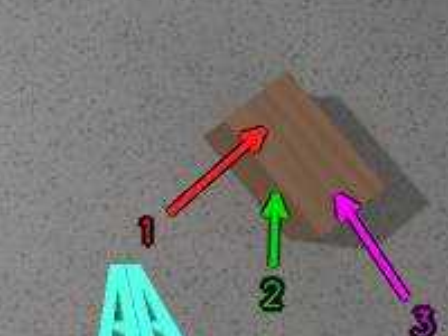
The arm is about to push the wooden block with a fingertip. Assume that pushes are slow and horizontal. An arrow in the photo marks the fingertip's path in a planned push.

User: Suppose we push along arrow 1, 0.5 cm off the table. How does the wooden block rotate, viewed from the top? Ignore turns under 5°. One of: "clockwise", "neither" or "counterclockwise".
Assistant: clockwise
